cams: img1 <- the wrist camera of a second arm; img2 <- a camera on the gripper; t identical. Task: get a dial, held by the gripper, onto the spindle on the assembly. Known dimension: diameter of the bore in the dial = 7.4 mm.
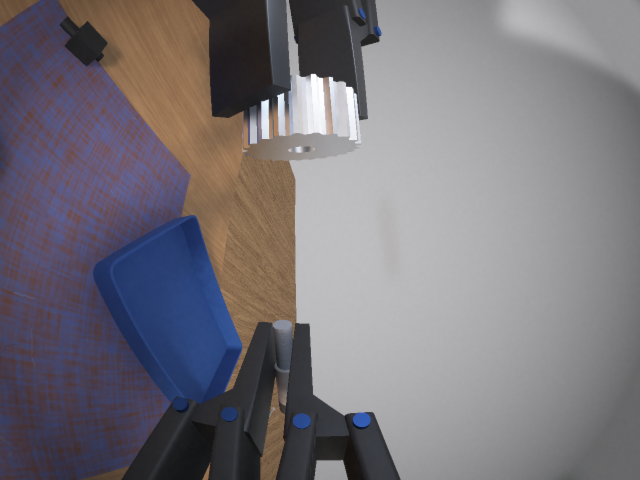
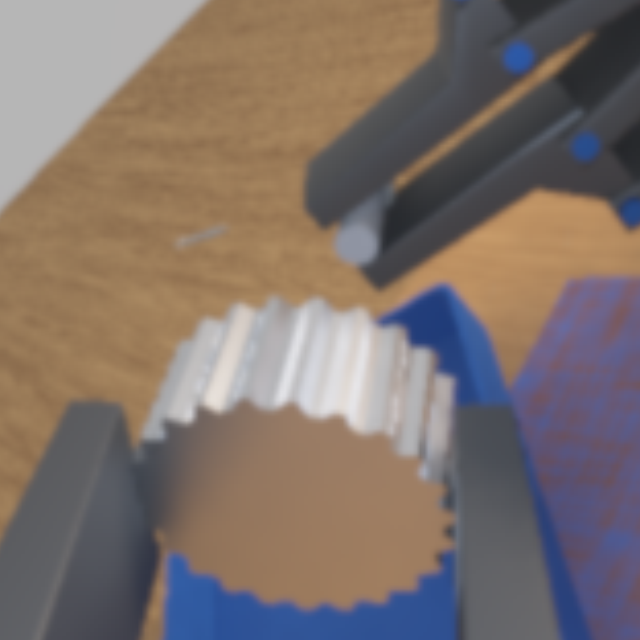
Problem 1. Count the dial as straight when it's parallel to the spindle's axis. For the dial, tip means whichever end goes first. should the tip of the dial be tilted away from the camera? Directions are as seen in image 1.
yes
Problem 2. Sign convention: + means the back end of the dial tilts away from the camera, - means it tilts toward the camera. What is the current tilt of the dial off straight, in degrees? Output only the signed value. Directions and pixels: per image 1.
+5
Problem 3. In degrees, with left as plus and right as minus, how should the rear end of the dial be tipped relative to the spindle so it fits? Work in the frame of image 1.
-3°
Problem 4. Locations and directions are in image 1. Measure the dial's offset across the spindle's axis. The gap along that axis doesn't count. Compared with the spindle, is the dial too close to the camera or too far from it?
Too close
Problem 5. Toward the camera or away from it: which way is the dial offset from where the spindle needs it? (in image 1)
Toward
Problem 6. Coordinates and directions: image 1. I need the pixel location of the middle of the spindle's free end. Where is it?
x=282, y=324
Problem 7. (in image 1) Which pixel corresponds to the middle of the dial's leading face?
x=301, y=149
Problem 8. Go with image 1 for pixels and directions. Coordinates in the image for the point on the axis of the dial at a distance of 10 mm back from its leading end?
x=300, y=116
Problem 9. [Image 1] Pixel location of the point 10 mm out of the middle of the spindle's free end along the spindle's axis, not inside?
x=280, y=300
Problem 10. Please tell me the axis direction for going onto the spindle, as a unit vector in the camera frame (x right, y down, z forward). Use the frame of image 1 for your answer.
[-0.01, 0.98, 0.22]
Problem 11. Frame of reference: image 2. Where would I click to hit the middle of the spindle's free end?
x=356, y=245
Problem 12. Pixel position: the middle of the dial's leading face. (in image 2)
x=313, y=413
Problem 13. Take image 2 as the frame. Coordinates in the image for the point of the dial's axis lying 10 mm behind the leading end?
x=297, y=481
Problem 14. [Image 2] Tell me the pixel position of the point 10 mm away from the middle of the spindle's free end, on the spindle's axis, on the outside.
x=349, y=276
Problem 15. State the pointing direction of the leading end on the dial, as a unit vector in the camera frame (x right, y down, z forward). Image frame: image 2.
[0.10, -0.42, 0.90]
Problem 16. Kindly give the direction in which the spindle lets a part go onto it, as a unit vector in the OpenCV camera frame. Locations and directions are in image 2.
[0.08, -0.33, 0.94]
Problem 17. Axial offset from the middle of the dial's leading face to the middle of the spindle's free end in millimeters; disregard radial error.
60 mm
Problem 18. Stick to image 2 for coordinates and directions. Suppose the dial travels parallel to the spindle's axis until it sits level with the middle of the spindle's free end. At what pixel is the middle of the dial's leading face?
x=368, y=177
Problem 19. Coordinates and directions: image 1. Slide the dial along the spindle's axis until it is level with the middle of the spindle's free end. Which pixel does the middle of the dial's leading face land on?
x=304, y=339
